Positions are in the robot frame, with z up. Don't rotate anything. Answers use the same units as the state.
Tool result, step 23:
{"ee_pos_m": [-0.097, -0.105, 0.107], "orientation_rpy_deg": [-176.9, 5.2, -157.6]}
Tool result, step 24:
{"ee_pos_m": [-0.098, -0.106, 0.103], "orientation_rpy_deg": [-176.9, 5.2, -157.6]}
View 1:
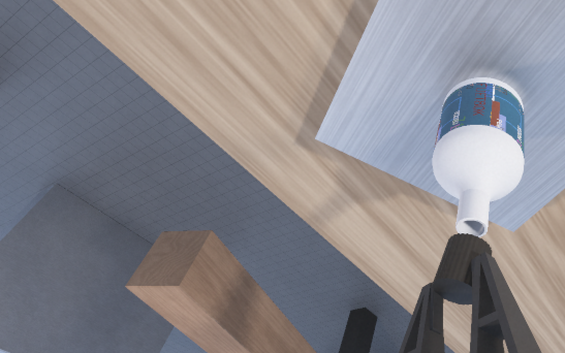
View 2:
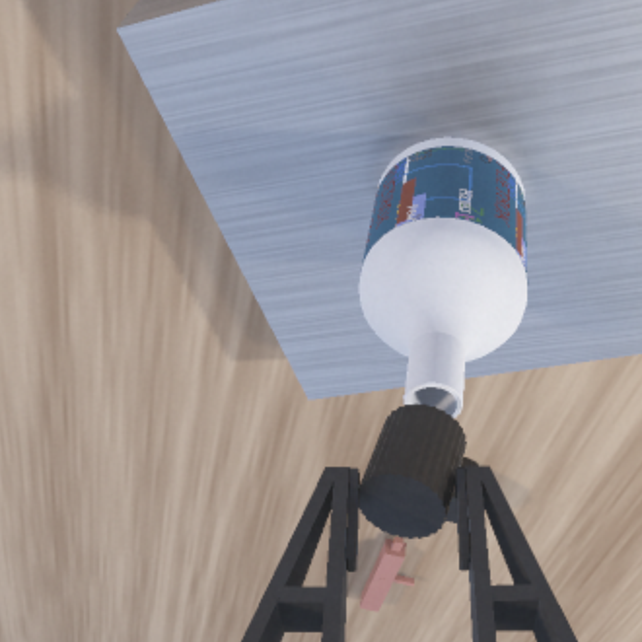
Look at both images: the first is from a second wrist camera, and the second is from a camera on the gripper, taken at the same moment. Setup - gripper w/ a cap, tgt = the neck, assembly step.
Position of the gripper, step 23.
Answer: [-0.097, -0.105, 0.107]

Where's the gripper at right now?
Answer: [-0.098, -0.106, 0.103]

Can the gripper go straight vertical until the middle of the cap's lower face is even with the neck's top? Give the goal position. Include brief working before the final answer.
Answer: Now at [-0.098, -0.106, 0.103]
Move by [0.000, 0.000, -0.007]
x: -0.098 + 0.000 = -0.098
y: -0.106 + 0.000 = -0.106
z: 0.103 - 0.007 = 0.096
So: [-0.098, -0.106, 0.096]
